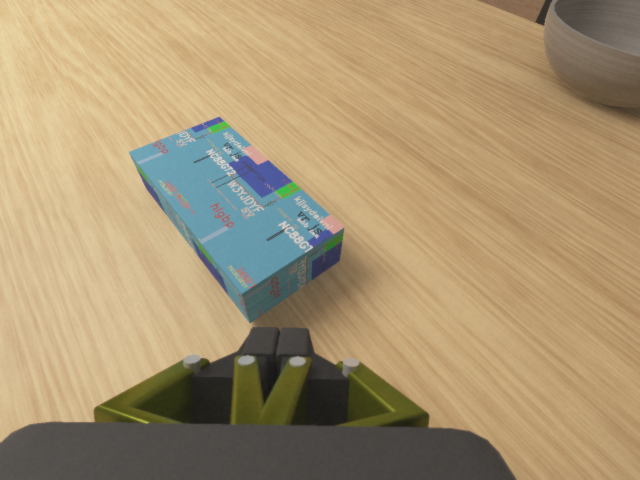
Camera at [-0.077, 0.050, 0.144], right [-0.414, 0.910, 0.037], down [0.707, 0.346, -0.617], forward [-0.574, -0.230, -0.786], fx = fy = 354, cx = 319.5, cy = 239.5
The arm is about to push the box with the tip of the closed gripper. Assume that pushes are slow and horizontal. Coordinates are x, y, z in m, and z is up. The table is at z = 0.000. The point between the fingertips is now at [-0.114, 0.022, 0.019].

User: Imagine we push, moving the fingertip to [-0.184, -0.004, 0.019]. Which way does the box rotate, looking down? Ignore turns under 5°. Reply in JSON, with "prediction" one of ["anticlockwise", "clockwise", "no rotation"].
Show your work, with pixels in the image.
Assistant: The push goes from [279, 357] to [300, 204].
In the image, it goes mostly up.
The center of mass is at [232, 205]. Projected to the push's height, it's at [230, 197].
The push's line passes right of the center of mass.
Pushing up, right of the center of mass, turns it counterclockwise.
Answer: {"prediction": "anticlockwise"}

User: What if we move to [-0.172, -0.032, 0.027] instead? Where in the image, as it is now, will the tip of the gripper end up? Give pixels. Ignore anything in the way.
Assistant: [234, 190]

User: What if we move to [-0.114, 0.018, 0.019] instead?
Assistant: [267, 351]

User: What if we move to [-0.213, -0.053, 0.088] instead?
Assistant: [224, 3]

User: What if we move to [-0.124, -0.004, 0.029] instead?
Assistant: [226, 292]

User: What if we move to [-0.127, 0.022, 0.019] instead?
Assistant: [295, 327]
